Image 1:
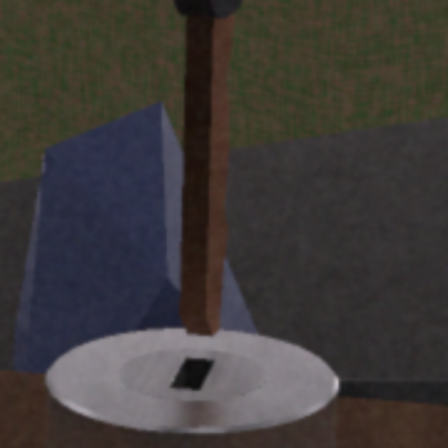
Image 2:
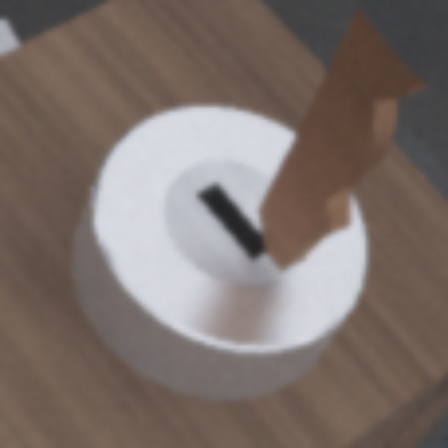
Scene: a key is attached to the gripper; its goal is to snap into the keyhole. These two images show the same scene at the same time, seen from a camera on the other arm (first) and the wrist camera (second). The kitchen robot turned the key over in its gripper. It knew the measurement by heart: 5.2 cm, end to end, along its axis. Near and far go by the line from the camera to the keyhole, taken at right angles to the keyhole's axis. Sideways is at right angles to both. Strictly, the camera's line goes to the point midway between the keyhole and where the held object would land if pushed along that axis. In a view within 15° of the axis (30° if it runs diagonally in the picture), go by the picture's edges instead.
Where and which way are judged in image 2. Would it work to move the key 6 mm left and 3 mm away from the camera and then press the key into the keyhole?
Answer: Not yet. Turn the key 5° counterclockwise, as seen from its top. Then make that move, and slide it straight in.
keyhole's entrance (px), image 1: (192, 374)
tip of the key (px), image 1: (203, 331)
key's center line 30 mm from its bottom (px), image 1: (210, 41)
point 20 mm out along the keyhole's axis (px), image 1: (197, 177)
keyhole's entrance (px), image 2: (234, 221)
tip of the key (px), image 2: (284, 256)
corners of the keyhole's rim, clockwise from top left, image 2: (194, 194), (216, 181), (274, 248), (252, 261)
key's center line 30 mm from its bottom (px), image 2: (391, 57)
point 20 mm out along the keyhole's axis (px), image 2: (296, 94)
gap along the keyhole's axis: 2 mm
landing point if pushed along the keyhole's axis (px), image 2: (277, 269)
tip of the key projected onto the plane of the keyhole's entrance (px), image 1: (202, 352)
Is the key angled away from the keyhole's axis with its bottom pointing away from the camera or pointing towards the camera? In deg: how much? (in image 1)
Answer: 0°
